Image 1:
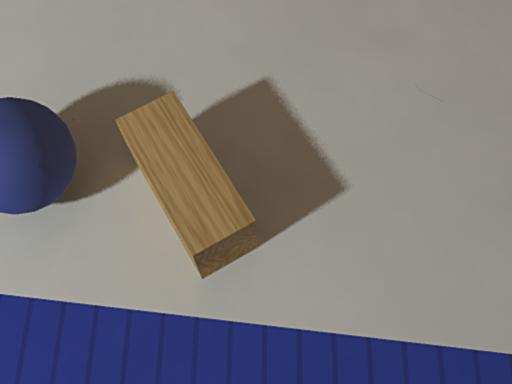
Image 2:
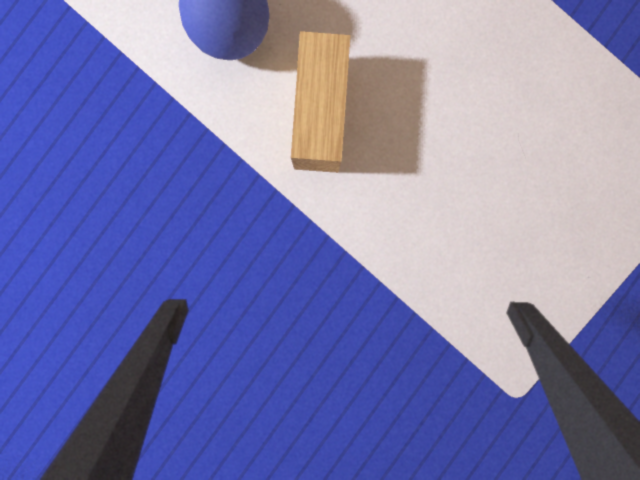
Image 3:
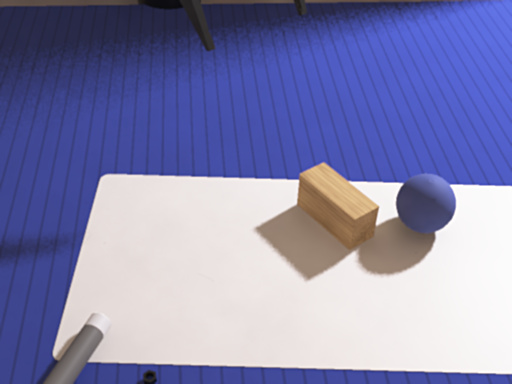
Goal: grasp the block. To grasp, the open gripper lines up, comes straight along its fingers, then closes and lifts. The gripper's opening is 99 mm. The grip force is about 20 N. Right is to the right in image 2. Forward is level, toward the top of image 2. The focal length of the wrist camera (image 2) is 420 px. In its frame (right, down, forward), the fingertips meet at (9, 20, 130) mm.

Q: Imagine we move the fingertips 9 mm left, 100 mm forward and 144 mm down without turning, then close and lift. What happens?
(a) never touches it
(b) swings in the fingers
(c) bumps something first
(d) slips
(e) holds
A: e
